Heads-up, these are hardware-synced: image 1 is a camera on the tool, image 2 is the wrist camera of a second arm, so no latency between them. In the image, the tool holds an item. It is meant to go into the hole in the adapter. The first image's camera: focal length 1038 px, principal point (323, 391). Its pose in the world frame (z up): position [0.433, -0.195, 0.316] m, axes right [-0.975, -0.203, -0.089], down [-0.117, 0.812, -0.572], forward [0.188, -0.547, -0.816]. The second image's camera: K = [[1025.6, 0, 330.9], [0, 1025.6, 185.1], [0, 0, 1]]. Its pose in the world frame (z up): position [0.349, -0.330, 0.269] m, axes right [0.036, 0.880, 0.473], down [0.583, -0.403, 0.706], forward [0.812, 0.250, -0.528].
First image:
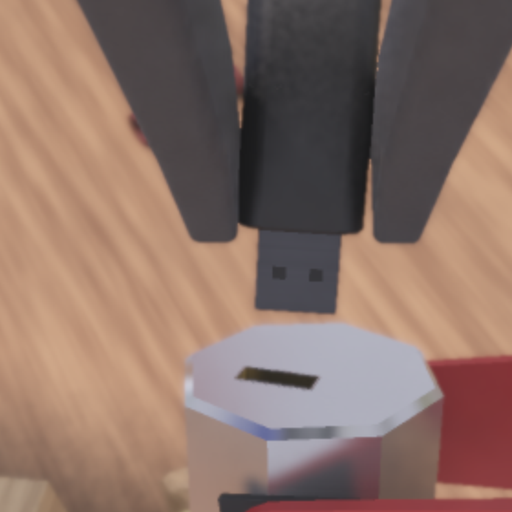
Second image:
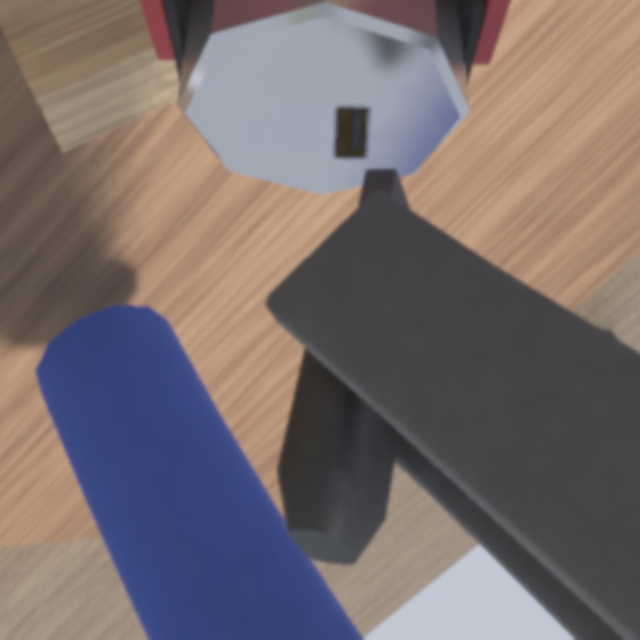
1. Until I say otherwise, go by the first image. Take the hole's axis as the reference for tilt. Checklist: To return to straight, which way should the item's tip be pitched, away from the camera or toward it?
The tip should be pitched 9.9° away from the camera.
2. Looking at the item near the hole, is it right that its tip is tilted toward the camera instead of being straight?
Yes
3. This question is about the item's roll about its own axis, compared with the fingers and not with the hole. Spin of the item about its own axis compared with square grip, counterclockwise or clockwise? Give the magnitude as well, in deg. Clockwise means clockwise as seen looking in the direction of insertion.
Counterclockwise, 0.3°
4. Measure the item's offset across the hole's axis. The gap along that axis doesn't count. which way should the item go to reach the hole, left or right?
left
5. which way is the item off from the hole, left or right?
right
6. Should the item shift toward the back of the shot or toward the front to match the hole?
Toward the back
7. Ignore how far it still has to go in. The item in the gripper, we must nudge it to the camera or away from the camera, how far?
Away from the camera, 6 mm.
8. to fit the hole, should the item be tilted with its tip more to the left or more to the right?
right
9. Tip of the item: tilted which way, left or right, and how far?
3.1° to the left
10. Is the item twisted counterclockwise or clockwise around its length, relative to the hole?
Counterclockwise
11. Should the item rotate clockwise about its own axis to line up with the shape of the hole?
Yes
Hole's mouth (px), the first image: (277, 377)
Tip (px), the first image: (295, 309)
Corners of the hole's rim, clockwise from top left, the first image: (246, 366), (318, 376), (310, 389), (235, 378)
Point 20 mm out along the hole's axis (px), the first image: (277, 258)
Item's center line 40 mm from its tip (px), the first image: (313, 21)
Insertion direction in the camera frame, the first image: [-0.02, 0.89, 0.45]
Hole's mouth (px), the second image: (351, 133)
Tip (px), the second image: (390, 194)
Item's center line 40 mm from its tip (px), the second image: (338, 466)
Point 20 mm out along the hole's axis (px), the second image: (352, 244)
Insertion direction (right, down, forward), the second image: [0.01, -0.81, 0.58]
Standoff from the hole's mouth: 14 mm
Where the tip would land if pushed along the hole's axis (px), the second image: (388, 114)
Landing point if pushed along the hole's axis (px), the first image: (294, 396)
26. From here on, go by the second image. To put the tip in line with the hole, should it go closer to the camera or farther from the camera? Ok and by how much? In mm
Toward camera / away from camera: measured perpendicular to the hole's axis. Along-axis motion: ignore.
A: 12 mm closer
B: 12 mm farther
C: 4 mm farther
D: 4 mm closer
C
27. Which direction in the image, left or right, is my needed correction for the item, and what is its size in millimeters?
Left, 6 mm
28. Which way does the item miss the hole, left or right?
right
